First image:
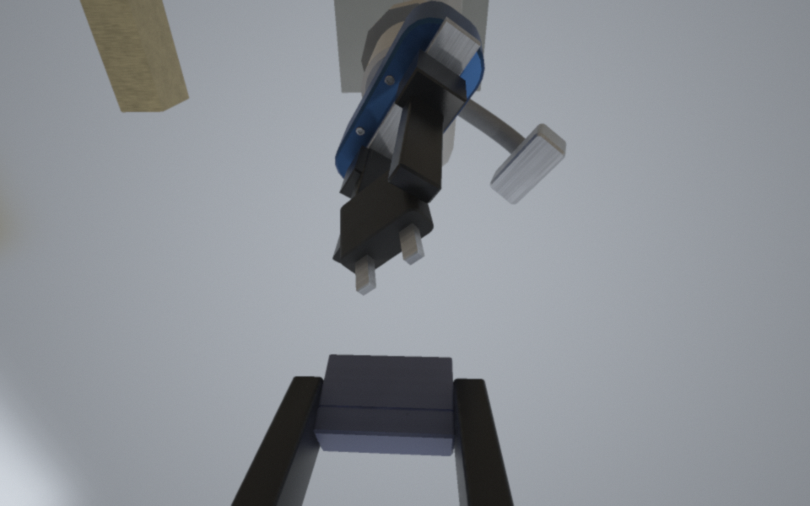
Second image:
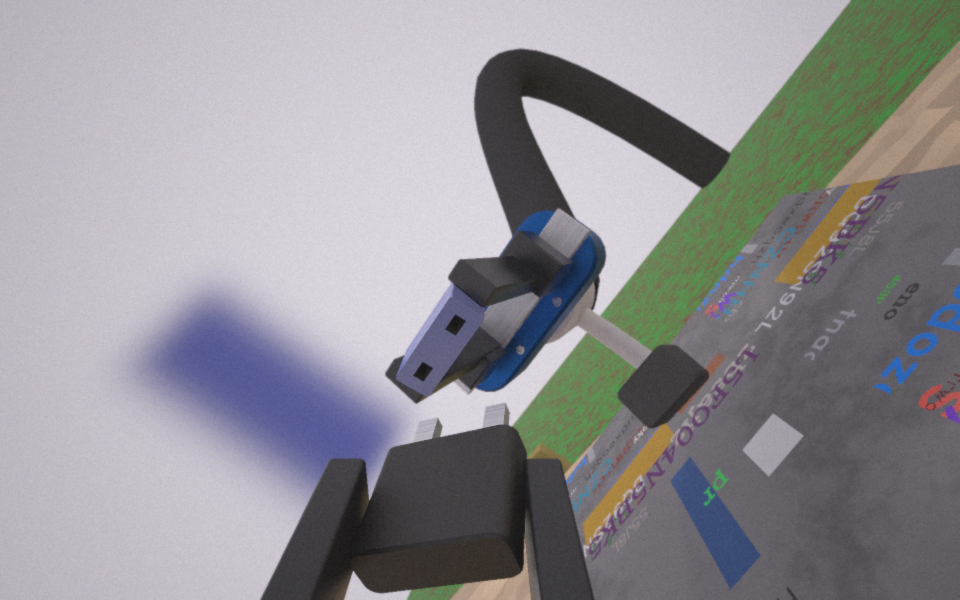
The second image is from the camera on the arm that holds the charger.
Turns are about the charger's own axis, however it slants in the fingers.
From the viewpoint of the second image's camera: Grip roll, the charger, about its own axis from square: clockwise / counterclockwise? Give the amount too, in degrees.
counterclockwise, 20 deg
